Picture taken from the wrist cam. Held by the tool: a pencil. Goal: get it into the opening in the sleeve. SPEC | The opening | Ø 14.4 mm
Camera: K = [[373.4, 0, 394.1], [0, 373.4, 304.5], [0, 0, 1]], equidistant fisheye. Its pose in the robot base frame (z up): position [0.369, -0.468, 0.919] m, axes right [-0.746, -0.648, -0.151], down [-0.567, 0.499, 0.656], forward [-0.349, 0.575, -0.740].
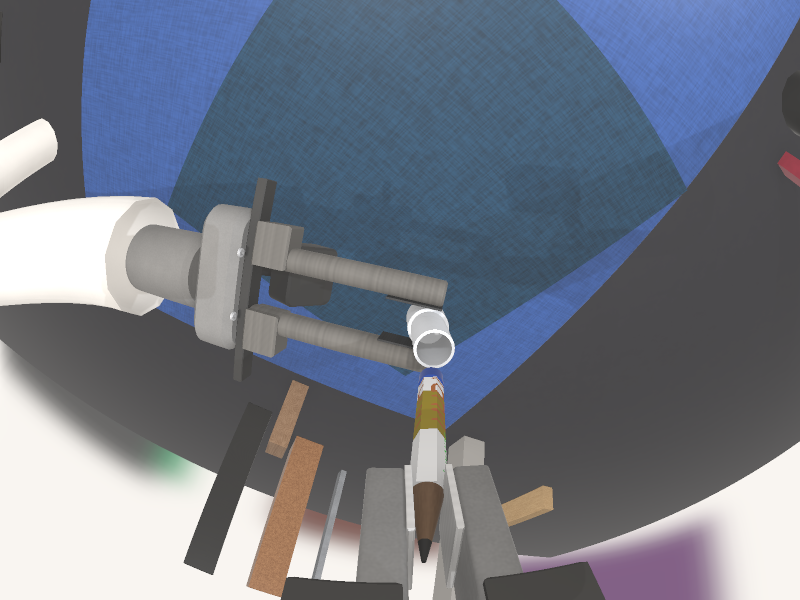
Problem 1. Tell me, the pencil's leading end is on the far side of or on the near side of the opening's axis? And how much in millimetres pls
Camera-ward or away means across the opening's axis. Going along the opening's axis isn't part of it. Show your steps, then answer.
Leading end at (431, 377), opening at (434, 349)
Gap along the axis ≈ 0.8 mm
Pushed straight in, it lands at (430, 376)
Its miss has a component of 25.3 px to the far side
Scale that way ≈ 2.22 px/mm
Offset = 25.3 / 2.22 = 11.4 mm
Answer: far side, 11.4 mm
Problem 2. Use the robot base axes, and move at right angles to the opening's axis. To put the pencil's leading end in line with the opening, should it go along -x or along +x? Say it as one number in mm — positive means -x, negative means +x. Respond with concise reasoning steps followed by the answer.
Move right ≈ 4.0 mm, along [-0.56, -0.78, -0.26]
Move to the far side ≈ -11.4 mm, along [-0.80, 0.44, 0.40]
x: 4.0 × -0.56 + -11.4 × -0.8 = 6.9 mm
Answer: -6.9
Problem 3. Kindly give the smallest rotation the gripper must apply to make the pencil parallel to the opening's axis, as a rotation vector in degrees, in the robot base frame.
[3, -4, -3]
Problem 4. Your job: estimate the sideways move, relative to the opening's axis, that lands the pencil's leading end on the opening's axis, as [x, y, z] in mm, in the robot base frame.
[6.9, -8.1, -5.6]
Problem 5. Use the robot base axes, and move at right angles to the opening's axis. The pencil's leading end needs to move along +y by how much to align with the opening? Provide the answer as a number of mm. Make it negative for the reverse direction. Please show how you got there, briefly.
Move right ≈ 4.0 mm, along [-0.56, -0.78, -0.26]
Move to the far side ≈ -11.4 mm, along [-0.80, 0.44, 0.40]
y: 4.0 × -0.78 + -11.4 × 0.44 = -8.1 mm
Answer: -8.1
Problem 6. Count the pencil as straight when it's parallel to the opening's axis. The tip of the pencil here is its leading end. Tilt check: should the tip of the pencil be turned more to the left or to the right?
left
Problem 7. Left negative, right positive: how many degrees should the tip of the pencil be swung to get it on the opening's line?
-5°
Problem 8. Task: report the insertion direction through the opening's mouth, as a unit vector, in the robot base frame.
[-0.20, 0.44, -0.88]
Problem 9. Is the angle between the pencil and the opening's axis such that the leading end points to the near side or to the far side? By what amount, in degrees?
far side, 3°
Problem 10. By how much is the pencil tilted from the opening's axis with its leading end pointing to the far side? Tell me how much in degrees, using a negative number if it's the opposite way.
3
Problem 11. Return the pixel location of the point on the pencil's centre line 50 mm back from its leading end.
(429, 445)
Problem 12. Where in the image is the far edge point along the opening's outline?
(438, 365)
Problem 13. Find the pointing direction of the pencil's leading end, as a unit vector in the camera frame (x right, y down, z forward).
[0.10, -0.22, 0.97]
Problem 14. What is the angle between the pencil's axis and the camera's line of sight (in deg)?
24°
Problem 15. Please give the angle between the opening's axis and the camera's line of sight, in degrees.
22°
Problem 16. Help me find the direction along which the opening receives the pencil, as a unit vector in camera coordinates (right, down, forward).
[0.00, -0.24, 0.97]
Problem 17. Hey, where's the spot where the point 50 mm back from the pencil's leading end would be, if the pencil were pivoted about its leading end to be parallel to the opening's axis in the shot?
(445, 448)
